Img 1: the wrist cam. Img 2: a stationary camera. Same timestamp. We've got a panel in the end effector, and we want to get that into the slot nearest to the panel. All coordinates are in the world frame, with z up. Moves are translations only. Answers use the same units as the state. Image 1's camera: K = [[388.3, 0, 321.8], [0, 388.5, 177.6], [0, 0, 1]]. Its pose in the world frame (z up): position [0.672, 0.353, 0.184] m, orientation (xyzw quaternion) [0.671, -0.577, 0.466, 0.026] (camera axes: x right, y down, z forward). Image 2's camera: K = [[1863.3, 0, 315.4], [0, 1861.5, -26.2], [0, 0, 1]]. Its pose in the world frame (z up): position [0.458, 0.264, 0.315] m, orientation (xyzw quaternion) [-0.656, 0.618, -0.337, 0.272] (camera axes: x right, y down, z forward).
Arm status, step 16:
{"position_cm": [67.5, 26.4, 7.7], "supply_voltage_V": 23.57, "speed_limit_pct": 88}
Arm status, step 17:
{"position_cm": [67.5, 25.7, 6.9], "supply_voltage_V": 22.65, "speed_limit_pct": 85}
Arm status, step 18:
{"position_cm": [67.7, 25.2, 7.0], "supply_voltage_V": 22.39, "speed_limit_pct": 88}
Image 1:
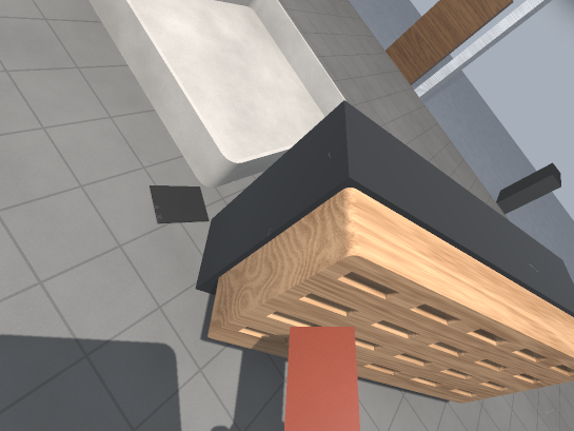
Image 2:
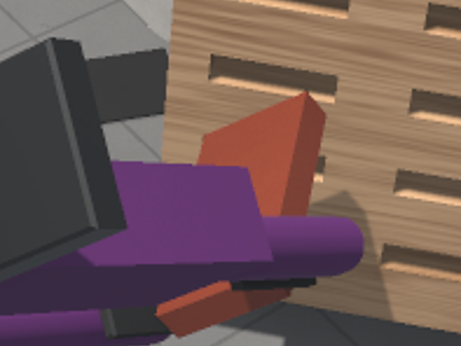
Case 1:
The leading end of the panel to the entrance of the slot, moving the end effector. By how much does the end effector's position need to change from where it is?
[0.8, -0.1, 0.5]

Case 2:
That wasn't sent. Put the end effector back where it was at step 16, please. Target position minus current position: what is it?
[-0.2, 1.2, 0.7]
